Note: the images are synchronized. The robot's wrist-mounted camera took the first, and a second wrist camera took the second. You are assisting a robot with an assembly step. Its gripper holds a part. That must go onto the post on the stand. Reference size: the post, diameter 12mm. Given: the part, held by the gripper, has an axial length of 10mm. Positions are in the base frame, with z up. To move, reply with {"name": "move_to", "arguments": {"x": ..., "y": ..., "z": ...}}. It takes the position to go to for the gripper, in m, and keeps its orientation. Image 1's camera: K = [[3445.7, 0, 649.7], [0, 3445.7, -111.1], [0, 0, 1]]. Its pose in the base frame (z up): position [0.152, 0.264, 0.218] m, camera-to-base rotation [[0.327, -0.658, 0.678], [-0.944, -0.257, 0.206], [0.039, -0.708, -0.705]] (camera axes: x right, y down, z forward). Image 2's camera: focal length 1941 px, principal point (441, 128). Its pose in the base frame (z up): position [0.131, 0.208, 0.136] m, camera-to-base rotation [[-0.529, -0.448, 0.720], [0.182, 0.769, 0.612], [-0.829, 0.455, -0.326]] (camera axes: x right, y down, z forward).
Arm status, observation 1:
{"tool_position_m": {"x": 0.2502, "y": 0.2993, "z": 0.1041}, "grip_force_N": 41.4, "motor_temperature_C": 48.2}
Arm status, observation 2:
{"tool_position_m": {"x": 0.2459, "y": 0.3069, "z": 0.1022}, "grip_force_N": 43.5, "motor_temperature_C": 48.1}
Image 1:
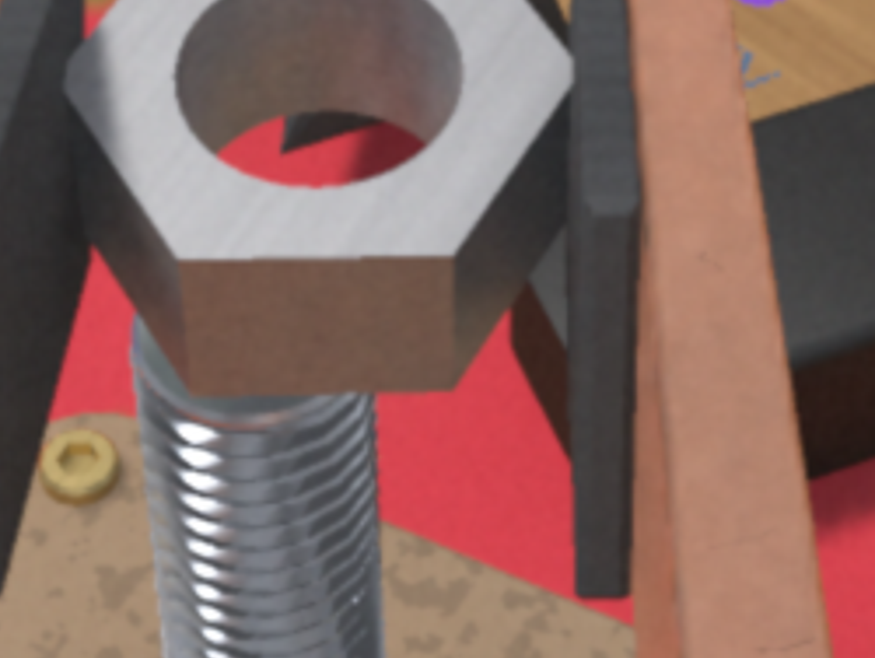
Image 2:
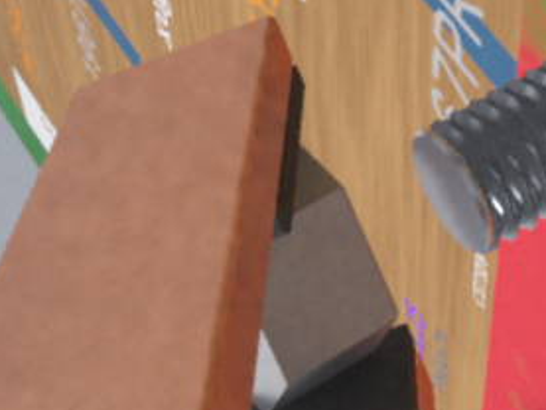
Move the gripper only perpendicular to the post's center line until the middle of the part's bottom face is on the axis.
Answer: {"name": "move_to", "arguments": {"x": 0.2478, "y": 0.3119, "z": 0.1022}}
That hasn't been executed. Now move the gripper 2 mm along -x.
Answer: {"name": "move_to", "arguments": {"x": 0.2439, "y": 0.3069, "z": 0.1022}}
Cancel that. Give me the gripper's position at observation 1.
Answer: {"x": 0.2502, "y": 0.2993, "z": 0.1041}
